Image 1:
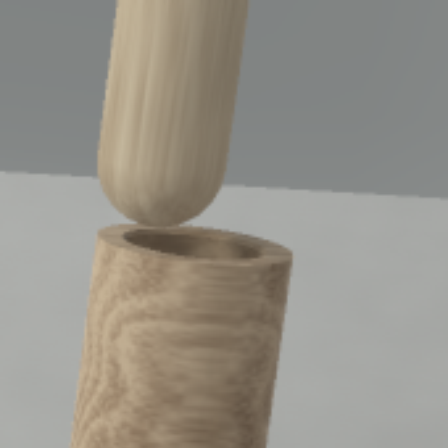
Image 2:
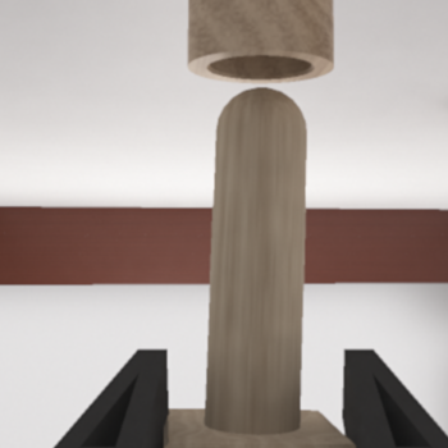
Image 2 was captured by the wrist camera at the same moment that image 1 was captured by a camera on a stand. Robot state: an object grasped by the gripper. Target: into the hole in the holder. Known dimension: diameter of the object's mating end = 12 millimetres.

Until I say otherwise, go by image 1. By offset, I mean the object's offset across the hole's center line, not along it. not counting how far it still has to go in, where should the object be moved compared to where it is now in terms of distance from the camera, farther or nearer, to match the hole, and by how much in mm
farther, 2 mm
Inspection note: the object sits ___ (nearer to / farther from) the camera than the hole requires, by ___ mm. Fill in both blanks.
Nearer to, 2 mm
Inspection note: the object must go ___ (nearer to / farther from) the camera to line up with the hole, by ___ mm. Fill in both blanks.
Farther from, 2 mm
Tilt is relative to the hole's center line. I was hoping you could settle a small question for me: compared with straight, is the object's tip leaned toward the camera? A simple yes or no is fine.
Yes
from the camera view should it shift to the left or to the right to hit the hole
to the right
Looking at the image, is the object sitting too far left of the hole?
Yes
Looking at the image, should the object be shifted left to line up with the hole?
No
